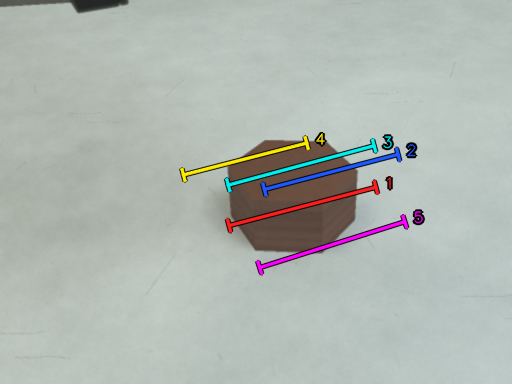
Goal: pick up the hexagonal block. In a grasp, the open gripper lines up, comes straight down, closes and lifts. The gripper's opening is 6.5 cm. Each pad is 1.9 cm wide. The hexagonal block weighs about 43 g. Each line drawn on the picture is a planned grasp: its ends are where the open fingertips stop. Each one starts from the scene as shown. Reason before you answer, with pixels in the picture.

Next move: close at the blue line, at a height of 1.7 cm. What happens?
Open fingertips: [264, 189] and [398, 154]
Way in: a finger hits the hexagonal block at [254, 162].
Answer: A finger hits the hexagonal block on the way in.

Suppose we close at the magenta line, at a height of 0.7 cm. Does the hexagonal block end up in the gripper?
Open fingertips: [259, 267] and [404, 221]
Way in: clear.
The fingers overlap it by 1.8 cm from their tips.
They only catch its edge, so the first finger pushes it aside.
Answer: No.

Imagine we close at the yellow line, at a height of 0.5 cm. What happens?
Open fingertips: [183, 174] and [306, 143]
Way in: clear.
Between the pads: nothing. They close 1.1 cm to the side of it.
Answer: The fingers miss it, and close on air.

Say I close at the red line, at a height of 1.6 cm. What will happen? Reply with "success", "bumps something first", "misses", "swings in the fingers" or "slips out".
Open fingertips: [229, 225] and [375, 187]
Way in: clear.
The fingers overlap it by 0.9 cm from their tips.
Width at the pads: 4.6 cm
Once gripped, the pads press on it head-on.
Weight: about 43 g
Center of mass: [292, 194], 1.4 cm horizontally from the middle of where it's gripped
The pads can hold that.
Answer: success
